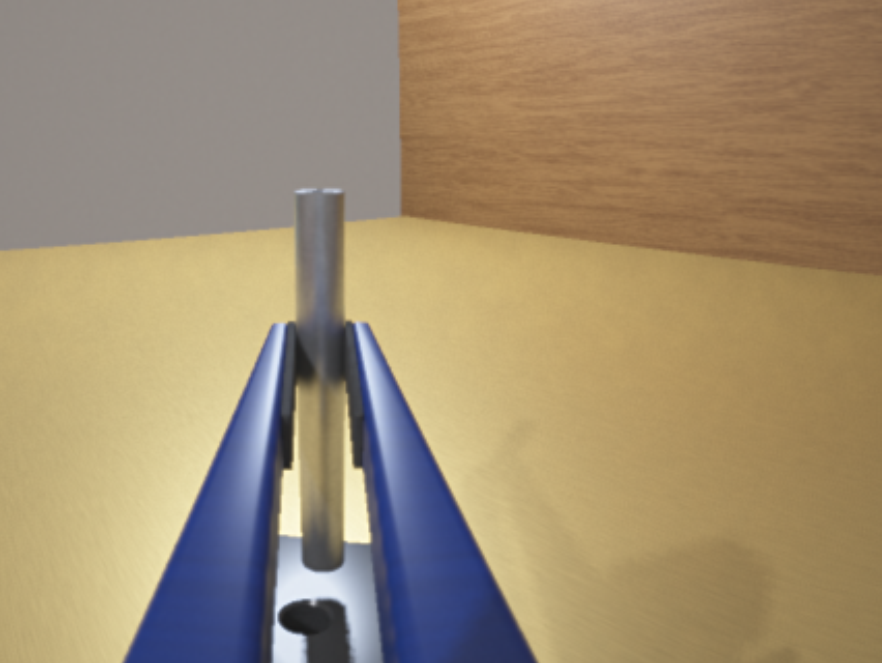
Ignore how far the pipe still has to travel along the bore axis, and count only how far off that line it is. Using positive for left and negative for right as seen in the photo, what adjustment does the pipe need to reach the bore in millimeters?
+4 mm

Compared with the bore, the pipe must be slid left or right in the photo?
Left

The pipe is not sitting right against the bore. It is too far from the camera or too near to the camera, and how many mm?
Too far from the camera, by 11 mm.

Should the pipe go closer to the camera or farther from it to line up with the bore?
Closer

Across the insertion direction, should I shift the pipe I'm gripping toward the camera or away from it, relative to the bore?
I should shift it toward the camera.
